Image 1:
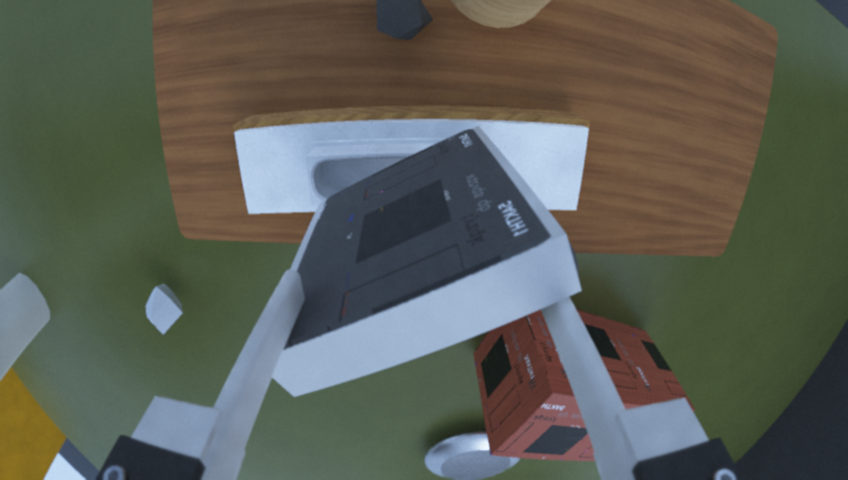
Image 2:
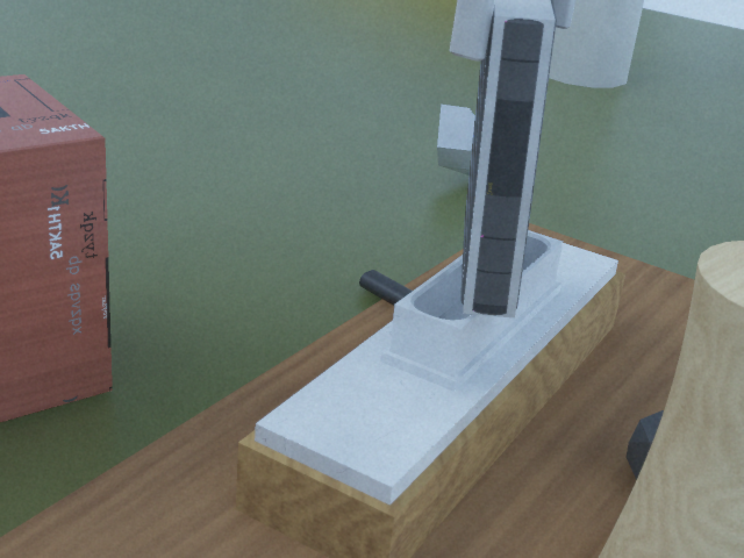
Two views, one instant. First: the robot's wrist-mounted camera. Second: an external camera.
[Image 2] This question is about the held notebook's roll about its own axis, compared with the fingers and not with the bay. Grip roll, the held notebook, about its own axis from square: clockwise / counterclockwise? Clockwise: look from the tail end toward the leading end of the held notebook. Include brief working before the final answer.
Across its leading end, its midline runs from [465, 258] to [512, 262]
Square in the fingers, that would run from [467, 253] to [510, 266]
So it's rolled about 26° counterclockwise
Final answer: Counterclockwise
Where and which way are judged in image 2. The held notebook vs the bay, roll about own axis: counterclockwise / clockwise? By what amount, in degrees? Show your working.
Across its leading end, its midline runs from [465, 258] to [512, 262]
Matched to the bay, that would run from [467, 253] to [510, 266]
So it's rolled about 26° counterclockwise
Final answer: Counterclockwise, 26 degrees
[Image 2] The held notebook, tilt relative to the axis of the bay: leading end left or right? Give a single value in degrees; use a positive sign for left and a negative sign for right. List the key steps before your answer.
Leading end at [488, 260]
50 mm back along its center line: [504, 123]
If it were straight, that would be at [511, 123]
The difference has a component of 6.1 px left
At about 3.09 px/mm, that's 6.1 / 3.09 = 2.0 mm
Its tail end leans asin(2.0 / 50) = 2° that way, so its leading end points right
Final answer: -2
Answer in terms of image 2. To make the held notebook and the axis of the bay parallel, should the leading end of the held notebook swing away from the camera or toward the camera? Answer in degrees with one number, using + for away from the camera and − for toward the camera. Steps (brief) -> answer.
If it were straight, the held notebook would be seen about 64° from end-on
It's seen about 64° from end-on
Its tail end leans 64 - 64 = 0°
Final answer: 0
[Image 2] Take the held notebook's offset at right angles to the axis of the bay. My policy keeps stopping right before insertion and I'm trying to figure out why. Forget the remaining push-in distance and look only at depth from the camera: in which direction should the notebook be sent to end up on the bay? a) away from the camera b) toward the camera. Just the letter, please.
a
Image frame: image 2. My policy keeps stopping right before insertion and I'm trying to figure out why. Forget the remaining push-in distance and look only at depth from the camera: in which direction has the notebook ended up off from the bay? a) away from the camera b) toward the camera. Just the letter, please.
b
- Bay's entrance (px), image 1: [399, 179]
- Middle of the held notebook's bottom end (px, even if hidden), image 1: [404, 179]
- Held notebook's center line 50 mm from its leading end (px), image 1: [406, 235]
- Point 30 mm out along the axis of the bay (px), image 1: [396, 204]
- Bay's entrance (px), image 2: [485, 270]
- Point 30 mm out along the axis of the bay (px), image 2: [498, 192]
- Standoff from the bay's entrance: 5.5 mm
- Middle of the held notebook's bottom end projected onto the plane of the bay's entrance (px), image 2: [486, 274]
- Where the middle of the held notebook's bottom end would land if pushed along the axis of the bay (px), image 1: [405, 175]
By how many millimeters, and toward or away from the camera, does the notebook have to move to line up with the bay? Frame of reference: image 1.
1.8 mm away from the camera.
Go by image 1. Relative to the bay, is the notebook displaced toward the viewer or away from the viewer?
Toward the viewer
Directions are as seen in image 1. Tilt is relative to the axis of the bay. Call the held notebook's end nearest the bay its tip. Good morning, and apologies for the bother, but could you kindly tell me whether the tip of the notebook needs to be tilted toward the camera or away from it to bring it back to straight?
Away
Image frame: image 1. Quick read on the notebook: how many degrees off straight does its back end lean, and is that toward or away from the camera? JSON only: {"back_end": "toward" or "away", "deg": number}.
{"back_end": "away", "deg": 2}
